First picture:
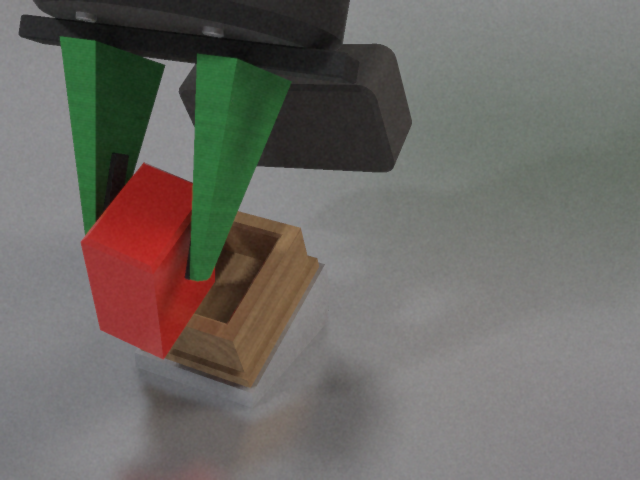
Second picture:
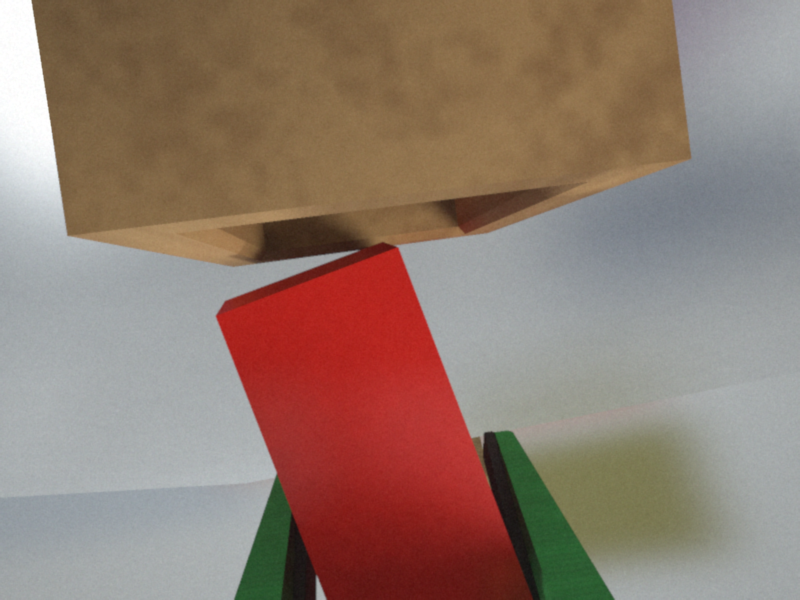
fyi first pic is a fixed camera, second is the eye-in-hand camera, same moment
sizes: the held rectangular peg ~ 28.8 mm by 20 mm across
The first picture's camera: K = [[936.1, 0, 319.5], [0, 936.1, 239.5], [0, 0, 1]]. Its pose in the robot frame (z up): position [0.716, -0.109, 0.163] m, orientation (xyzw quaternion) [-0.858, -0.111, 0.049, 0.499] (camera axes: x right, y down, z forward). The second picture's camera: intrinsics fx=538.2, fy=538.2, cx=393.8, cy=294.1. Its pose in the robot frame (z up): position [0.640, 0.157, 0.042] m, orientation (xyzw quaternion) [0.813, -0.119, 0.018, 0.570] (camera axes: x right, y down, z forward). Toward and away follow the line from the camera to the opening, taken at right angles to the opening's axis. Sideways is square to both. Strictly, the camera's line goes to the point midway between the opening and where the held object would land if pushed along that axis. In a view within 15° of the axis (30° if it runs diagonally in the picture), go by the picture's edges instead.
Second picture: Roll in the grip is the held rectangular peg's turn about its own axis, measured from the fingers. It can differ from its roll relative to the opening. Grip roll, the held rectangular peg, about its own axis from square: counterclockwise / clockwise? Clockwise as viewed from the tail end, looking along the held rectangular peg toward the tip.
Clockwise
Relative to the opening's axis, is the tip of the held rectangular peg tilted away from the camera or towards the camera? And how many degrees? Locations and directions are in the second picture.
Away, 2 degrees
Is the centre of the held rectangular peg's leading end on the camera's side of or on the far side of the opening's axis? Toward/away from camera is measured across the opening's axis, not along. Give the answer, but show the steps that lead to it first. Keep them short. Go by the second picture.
The second picture: tip at [312, 276], opening at [373, 233]
The first picture: tip at [159, 307], opening at [217, 267]
Let g be the gap along the axis, d the offset away from the second picture's camera, and s the offset to the right in the second picture
s ≈ -7.2 mm
In the second picture it looks 4.4 mm out along the axis: 1.0 g + 0.09 d + 0.01 s = 4.4
In the first picture it looks -19.1 mm across the axis (right is positive): -0.7 d + 0.71 s = -19.1
Solving: g = 2.7 mm, d = 20.0 mm
=> Far side
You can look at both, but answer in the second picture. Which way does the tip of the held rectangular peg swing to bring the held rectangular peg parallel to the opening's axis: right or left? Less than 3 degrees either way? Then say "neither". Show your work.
Tip at [312, 276]
30 mm back along its center line: [394, 490]
If it were straight, that would be at [344, 502]
The difference has a component of 51.5 px right
At about 7.65 px/mm, that's 51.5 / 7.65 = 6.7 mm
Its tail end leans asin(6.7 / 30) = 13° that way, so its tip points left
=> Right
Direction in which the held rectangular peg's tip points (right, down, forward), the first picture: [-0.07, 0.59, 0.80]
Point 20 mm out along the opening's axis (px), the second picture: [402, 442]
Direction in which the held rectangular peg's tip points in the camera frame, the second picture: [-0.36, -0.93, -0.02]
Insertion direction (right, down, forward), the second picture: [-0.14, -0.99, -0.03]
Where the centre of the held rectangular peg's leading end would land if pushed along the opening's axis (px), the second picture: [309, 256]
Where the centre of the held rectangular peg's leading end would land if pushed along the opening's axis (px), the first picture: [161, 312]
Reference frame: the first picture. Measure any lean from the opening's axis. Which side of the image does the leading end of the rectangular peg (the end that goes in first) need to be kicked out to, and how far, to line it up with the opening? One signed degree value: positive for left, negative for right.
-10°
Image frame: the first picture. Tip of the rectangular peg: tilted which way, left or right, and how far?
10° to the left
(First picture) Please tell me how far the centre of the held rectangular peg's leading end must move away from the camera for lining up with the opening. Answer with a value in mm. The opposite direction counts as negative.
8.1
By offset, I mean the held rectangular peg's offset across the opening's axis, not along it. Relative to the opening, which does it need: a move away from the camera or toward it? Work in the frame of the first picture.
away
